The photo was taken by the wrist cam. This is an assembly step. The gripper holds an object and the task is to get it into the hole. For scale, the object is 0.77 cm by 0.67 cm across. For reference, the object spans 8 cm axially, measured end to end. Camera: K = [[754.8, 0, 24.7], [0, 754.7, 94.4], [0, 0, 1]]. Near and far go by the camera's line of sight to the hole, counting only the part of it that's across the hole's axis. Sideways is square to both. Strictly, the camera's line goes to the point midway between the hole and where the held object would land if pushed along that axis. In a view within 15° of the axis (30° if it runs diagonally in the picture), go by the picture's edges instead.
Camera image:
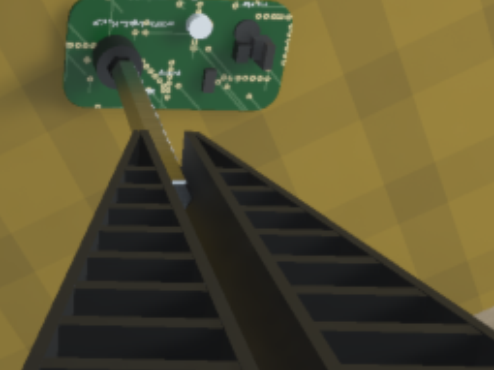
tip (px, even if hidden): [124, 71]
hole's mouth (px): [120, 68]
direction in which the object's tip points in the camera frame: [0.01, -0.32, 0.95]
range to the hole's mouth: 22.4 cm
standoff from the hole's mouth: 6 mm
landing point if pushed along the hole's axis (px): [120, 64]
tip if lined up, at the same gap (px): [123, 75]
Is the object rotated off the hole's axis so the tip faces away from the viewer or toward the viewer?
away
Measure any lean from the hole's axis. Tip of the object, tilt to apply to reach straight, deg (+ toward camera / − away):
5°
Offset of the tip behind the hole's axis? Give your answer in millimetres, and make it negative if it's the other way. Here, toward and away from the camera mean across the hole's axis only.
-1
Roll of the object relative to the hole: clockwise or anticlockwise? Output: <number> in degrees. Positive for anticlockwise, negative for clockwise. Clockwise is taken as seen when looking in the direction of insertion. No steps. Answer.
2
